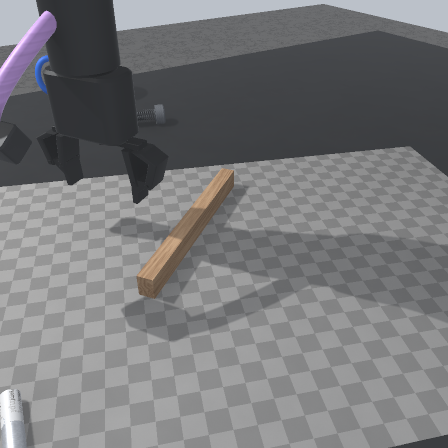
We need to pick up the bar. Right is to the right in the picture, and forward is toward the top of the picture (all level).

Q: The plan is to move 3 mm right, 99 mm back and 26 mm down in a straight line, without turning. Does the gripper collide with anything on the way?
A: No
